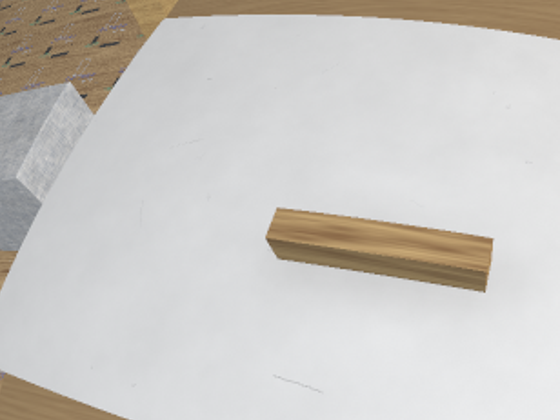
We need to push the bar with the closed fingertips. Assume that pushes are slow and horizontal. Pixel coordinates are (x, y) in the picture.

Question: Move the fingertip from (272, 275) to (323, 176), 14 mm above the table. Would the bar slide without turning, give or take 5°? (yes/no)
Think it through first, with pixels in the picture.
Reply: In the picture, it goes mostly up.
The center of mass is at (378, 248).
The push's line passes left of the center of mass.
Pushing up, left of the center of mass, turns it clockwise.
Answer: no
